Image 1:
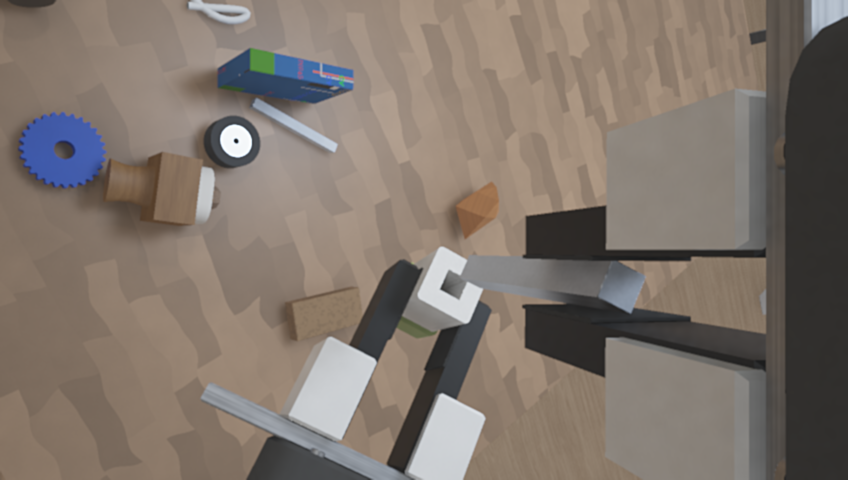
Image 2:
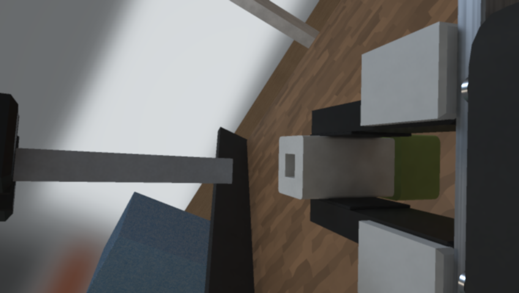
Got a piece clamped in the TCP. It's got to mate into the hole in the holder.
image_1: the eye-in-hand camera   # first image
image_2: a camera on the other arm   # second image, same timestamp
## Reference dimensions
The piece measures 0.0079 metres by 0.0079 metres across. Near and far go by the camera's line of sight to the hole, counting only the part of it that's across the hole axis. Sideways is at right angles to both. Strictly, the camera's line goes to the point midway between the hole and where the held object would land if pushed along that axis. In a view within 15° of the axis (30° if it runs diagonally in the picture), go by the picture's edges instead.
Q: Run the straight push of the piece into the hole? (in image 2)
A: Not yet. Tilt the piece's back end 12° further from the camera, pivoting on its tip. Turn it 3° clockwise, as seen from its back end. Move the piece 2 mm toward the top of the picture. Then push it straight in.

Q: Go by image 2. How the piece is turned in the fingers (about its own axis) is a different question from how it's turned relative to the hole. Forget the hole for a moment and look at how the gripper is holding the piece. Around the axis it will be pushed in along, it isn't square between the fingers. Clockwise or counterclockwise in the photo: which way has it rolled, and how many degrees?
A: clockwise, 25 degrees

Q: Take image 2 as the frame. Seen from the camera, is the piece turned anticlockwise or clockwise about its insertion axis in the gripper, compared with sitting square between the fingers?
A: Clockwise
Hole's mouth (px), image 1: (453, 284)
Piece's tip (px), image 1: (474, 271)
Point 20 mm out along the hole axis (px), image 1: (476, 274)
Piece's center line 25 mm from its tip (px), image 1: (505, 274)
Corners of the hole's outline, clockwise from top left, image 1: (448, 269), (468, 279), (459, 300), (439, 289)
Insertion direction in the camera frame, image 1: [-0.31, 0.22, 0.92]
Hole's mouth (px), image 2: (289, 165)
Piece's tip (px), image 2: (227, 170)
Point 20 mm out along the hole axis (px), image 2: (233, 165)
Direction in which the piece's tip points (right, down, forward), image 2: [0.85, 0.06, 0.52]
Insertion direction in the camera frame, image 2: [0.95, 0.02, 0.32]
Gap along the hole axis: 22 mm
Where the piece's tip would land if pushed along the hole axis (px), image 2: (289, 170)
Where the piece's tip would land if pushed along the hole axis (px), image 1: (449, 282)

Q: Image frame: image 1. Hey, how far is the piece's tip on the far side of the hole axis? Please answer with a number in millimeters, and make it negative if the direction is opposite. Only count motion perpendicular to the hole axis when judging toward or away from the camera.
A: -1

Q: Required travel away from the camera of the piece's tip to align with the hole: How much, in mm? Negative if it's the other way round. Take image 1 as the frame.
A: 1
